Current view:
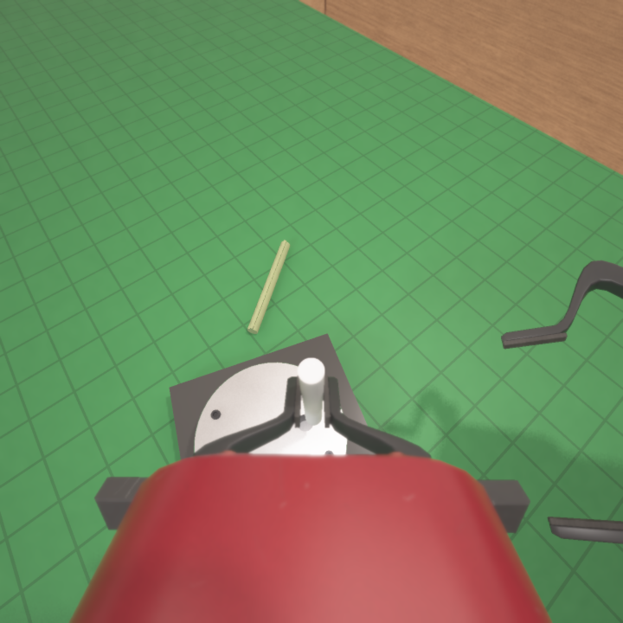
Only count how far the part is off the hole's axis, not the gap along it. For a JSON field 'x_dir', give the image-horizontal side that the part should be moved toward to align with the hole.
left
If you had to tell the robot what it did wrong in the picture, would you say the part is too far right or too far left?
I'd say it's too far right.
